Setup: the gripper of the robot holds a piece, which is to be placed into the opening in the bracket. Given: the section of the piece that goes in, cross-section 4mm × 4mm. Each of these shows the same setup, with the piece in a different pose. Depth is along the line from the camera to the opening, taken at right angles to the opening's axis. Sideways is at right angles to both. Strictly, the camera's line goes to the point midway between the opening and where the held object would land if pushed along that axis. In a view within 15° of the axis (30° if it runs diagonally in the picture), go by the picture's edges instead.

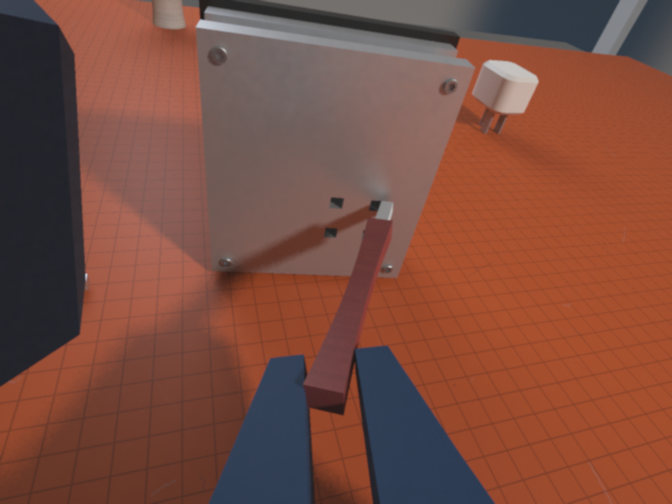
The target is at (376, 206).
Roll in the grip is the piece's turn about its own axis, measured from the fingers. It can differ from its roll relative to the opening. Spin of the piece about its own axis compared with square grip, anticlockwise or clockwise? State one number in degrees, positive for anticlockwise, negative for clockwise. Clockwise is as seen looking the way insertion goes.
-3

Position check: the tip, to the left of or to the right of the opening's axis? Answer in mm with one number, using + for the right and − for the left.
+4

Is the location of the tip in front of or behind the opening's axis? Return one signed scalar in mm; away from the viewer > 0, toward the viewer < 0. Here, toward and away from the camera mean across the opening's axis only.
0

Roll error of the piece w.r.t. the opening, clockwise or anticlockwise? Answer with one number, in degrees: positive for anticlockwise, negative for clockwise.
+10
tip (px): (387, 206)

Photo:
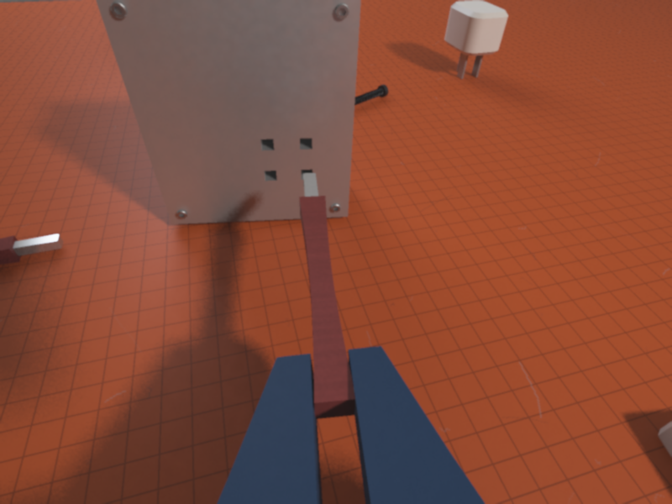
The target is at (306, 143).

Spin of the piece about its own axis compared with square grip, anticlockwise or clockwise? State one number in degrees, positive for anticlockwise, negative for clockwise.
-4

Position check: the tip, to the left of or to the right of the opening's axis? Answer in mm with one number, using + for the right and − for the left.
0

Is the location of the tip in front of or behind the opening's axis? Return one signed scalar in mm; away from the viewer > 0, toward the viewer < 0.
0

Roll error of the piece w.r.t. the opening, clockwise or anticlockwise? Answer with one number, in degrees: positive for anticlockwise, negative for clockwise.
0
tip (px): (309, 177)

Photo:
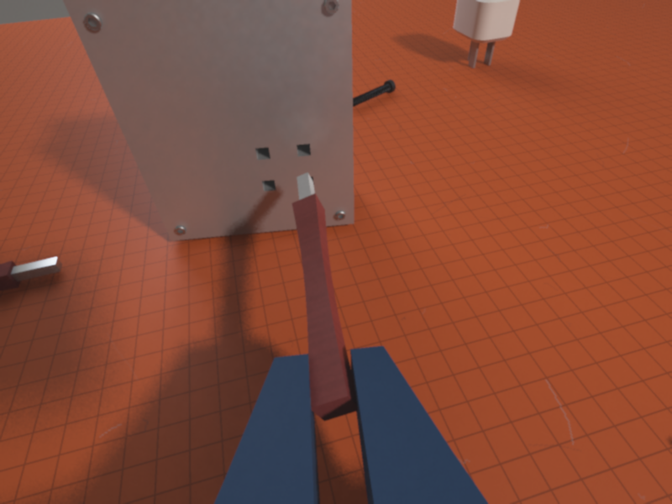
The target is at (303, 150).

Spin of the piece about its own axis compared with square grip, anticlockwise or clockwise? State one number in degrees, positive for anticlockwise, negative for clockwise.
+20

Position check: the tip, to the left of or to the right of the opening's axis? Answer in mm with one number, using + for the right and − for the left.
0

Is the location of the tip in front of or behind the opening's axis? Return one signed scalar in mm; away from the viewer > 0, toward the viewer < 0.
+3

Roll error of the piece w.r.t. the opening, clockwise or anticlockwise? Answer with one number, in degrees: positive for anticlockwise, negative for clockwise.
+20
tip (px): (304, 178)

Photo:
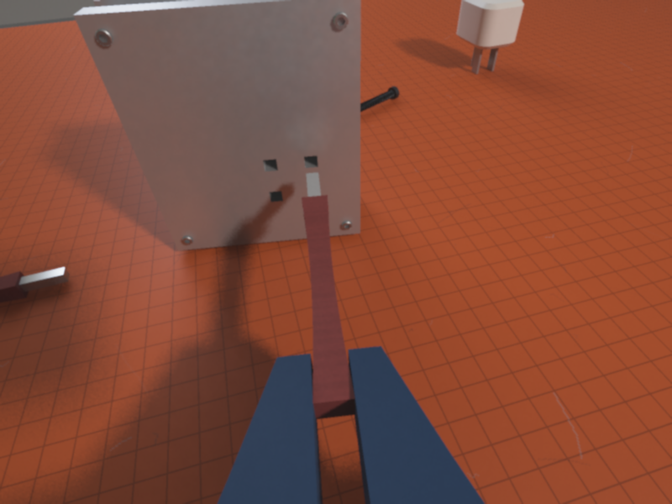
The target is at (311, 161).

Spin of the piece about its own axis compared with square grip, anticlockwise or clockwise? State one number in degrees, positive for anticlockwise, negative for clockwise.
0

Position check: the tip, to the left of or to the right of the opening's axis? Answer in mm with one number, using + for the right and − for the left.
0

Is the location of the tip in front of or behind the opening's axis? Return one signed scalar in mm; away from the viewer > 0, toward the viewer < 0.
0

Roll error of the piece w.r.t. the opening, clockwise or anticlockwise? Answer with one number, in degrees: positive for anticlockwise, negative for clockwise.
0
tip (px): (312, 177)

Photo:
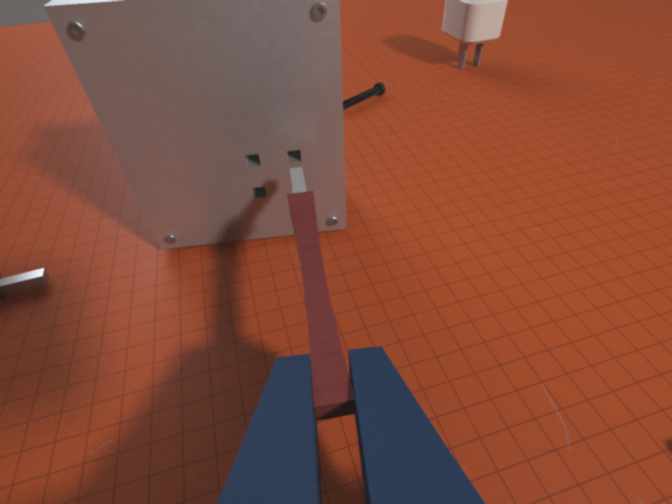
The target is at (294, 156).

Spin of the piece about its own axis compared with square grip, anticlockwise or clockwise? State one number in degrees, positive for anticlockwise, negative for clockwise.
0

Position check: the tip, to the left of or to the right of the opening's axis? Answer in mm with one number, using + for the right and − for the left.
0

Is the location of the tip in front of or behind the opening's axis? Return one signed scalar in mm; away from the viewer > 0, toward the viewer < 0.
0

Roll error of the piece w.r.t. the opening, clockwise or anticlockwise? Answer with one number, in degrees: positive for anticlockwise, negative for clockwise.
0
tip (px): (296, 172)

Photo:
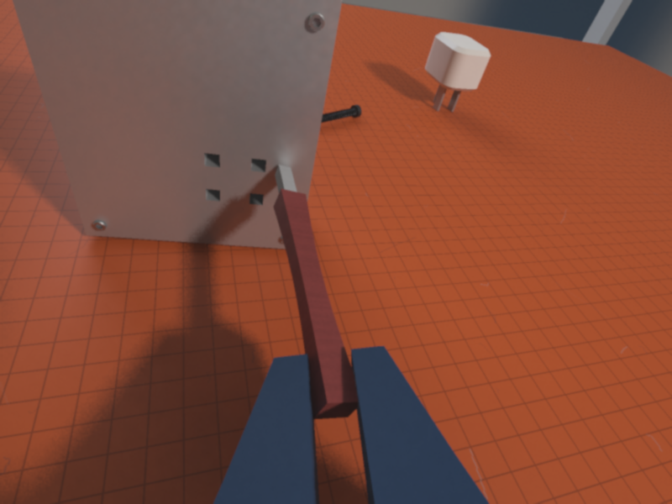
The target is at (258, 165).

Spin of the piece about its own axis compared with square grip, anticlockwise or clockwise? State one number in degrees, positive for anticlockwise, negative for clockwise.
-27

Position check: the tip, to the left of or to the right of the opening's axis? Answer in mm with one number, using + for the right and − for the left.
+8

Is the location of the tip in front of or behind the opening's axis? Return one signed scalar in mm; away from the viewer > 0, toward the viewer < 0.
+1

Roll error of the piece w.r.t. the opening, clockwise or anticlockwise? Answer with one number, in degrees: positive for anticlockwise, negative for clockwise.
-14
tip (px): (282, 170)

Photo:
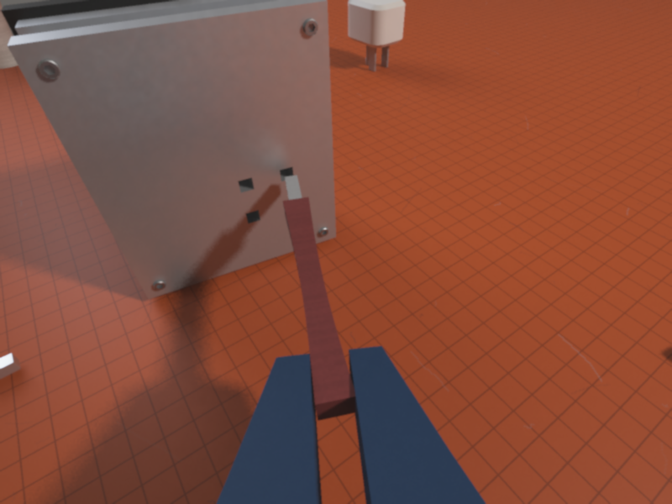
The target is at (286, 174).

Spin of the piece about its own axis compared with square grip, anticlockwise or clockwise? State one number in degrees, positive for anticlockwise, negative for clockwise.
0

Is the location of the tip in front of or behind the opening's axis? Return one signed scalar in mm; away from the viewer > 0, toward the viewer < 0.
0

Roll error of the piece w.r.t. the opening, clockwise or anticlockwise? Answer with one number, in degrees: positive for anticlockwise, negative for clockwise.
+1
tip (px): (291, 180)

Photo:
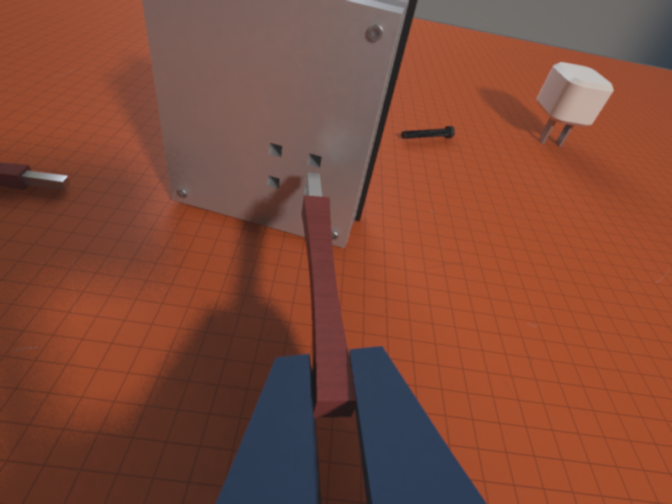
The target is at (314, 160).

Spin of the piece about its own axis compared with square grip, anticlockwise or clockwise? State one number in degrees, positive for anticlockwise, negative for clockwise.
-12

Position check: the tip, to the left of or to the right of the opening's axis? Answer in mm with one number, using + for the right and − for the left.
+2

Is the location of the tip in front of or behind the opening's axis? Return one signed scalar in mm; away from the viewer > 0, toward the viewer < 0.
+1

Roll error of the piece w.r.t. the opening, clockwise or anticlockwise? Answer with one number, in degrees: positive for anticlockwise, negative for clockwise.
0
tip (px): (312, 177)
